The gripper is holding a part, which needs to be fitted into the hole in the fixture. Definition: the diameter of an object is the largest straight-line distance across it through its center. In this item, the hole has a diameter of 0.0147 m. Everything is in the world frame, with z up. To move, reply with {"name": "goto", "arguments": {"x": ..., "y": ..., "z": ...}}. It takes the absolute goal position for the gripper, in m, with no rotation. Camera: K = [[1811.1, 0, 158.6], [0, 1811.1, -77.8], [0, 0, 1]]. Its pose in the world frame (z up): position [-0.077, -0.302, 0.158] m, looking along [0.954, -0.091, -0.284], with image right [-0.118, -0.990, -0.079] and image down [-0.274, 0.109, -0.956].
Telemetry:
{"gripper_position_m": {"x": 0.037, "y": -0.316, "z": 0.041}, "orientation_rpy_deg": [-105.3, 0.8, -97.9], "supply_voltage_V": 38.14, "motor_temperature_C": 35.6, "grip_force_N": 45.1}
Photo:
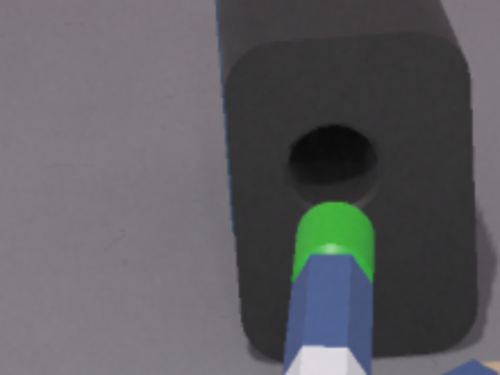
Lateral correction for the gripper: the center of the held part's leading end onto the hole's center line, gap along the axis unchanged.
{"name": "goto", "arguments": {"x": 0.037, "y": -0.319, "z": 0.033}}

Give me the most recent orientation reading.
[-105.3, 0.8, -97.9]
